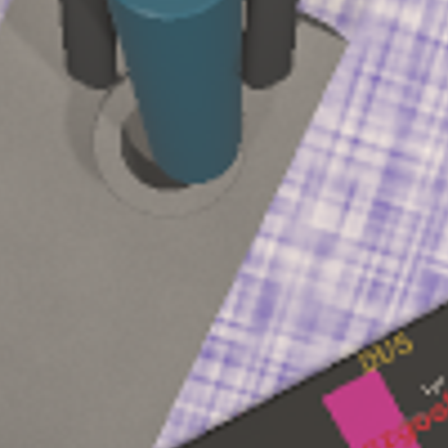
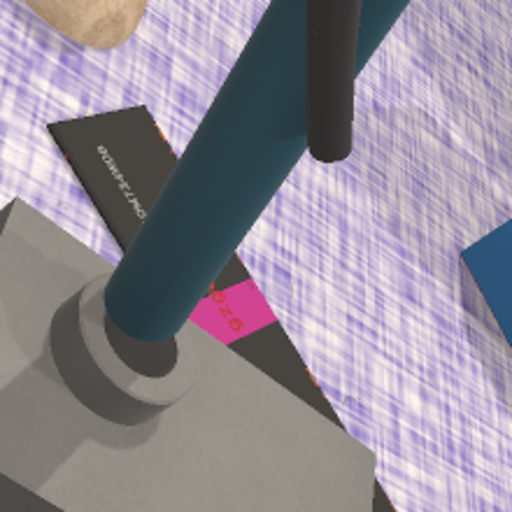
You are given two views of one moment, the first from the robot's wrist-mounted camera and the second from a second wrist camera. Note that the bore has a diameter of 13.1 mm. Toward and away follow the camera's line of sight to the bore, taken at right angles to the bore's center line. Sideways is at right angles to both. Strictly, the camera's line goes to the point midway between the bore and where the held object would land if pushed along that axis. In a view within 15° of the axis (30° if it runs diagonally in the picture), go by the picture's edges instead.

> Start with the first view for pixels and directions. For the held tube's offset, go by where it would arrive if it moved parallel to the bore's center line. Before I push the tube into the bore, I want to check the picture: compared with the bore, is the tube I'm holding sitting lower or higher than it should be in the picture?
higher
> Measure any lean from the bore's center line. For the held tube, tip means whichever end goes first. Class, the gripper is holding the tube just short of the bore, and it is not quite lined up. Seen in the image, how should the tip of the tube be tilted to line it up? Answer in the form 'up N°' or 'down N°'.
up 20.7°
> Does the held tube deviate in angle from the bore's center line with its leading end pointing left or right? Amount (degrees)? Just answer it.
right, 1.7°
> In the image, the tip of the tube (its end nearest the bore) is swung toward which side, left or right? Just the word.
right
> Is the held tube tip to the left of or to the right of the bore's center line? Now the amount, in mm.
right, 3.4 mm
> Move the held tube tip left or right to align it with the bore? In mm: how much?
left, 3.4 mm
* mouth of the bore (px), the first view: [169, 142]
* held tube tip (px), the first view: [194, 138]
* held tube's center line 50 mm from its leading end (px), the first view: [181, 38]
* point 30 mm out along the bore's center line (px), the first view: [165, 185]
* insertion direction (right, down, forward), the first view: [0.01, -0.27, 0.96]
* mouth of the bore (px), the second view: [141, 336]
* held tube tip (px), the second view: [145, 303]
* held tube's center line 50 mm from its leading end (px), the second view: [287, 81]
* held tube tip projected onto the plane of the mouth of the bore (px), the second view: [132, 313]
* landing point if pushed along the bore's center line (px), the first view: [194, 135]
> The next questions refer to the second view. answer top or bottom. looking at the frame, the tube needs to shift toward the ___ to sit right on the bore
bottom
